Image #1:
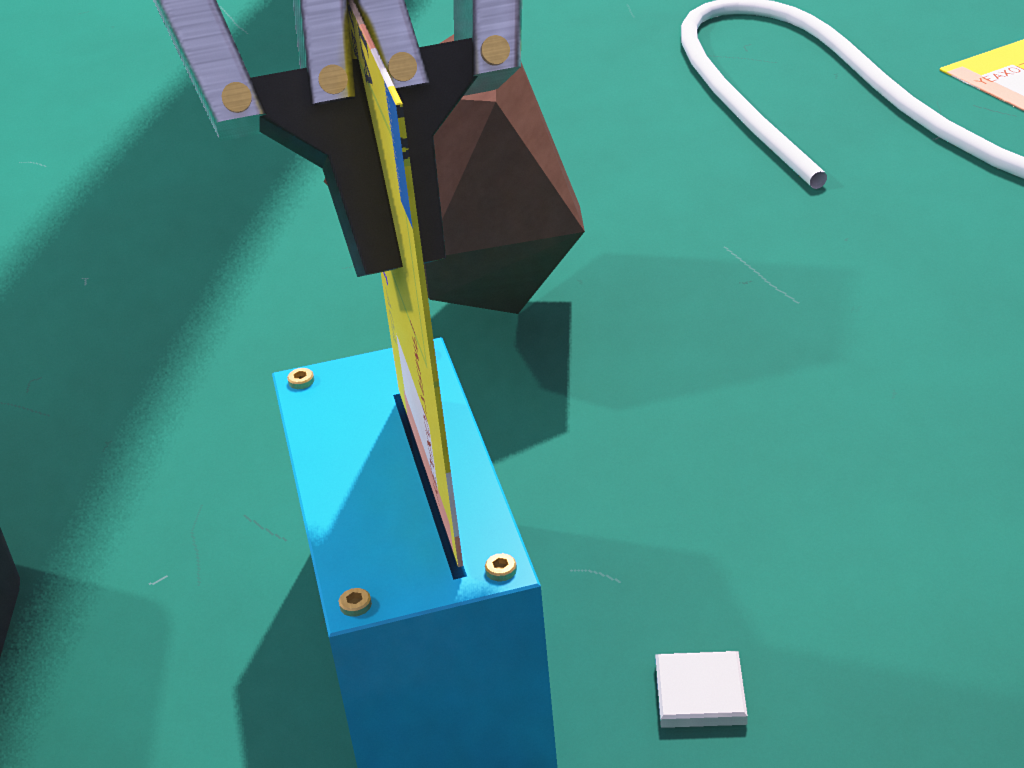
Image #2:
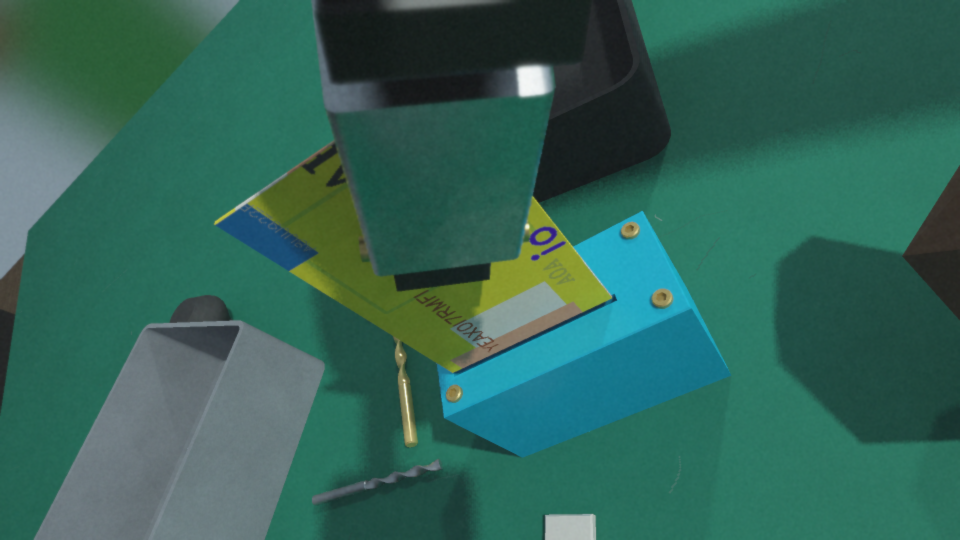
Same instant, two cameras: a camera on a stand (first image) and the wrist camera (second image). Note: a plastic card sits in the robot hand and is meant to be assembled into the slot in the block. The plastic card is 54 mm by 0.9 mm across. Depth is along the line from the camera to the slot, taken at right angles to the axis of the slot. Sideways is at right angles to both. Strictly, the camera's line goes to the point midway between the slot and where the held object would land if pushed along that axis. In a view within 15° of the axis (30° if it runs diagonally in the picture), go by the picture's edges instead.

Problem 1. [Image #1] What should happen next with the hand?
It's lined up and straight, so slide it straight in.
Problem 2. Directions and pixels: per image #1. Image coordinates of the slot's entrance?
[427, 478]
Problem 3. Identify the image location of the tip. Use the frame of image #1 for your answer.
[428, 471]
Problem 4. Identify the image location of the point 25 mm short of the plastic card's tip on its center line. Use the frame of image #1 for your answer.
[412, 361]
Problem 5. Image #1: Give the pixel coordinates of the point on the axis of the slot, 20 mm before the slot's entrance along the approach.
[414, 392]
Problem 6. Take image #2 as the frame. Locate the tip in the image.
[528, 336]
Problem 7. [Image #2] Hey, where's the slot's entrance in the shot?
[530, 337]
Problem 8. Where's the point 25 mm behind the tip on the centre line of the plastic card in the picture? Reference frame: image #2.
[484, 299]
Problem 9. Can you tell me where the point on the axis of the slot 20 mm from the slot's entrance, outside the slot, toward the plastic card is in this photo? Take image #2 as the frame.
[496, 308]
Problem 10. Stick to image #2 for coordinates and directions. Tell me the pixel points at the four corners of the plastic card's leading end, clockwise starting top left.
[456, 368], [607, 298], [608, 300], [456, 371]
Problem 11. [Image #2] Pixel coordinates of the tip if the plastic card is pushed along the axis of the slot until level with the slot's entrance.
[530, 338]
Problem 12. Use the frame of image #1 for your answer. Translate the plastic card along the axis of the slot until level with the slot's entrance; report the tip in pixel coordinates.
[429, 477]
